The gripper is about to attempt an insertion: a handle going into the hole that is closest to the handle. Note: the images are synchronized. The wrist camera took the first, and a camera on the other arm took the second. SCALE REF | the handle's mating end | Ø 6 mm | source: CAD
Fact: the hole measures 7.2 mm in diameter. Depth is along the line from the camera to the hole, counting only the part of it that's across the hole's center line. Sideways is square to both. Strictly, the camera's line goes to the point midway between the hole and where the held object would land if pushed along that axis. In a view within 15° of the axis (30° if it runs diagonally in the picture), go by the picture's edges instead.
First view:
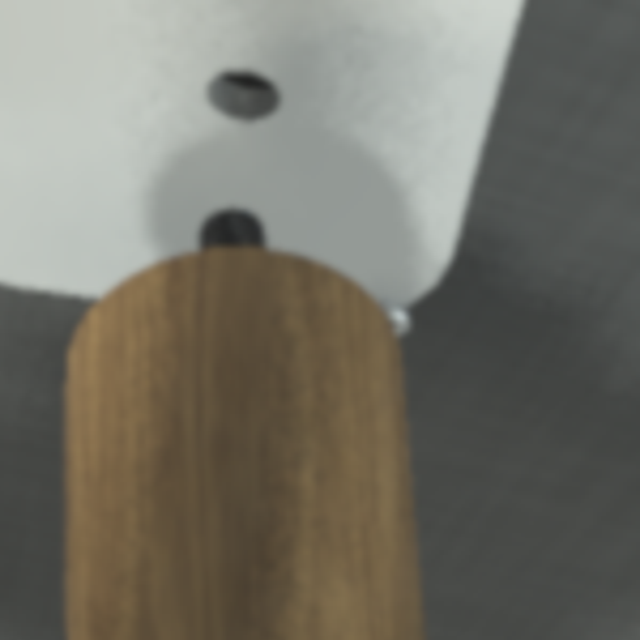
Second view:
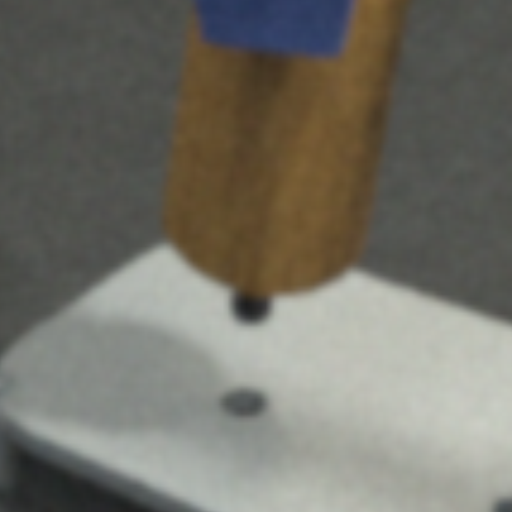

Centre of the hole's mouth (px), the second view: [244, 402]
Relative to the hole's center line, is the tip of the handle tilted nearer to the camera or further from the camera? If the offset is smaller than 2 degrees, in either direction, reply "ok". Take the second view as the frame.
Further
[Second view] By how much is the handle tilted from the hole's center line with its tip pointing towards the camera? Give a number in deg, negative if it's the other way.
-15
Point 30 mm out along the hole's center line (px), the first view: [184, 365]
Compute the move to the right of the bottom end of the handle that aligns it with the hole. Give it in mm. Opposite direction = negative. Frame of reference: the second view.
0
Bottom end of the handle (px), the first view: [231, 232]
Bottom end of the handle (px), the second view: [250, 311]
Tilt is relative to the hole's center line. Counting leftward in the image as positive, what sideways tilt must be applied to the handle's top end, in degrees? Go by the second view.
6°
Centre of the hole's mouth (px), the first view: [243, 95]
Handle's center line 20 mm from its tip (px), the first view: [235, 399]
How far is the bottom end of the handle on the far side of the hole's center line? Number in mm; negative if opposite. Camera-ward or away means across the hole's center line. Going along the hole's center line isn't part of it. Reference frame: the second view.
-3
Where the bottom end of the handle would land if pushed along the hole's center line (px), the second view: [248, 412]
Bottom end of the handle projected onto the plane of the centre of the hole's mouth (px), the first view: [264, 85]
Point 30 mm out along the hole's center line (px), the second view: [248, 220]
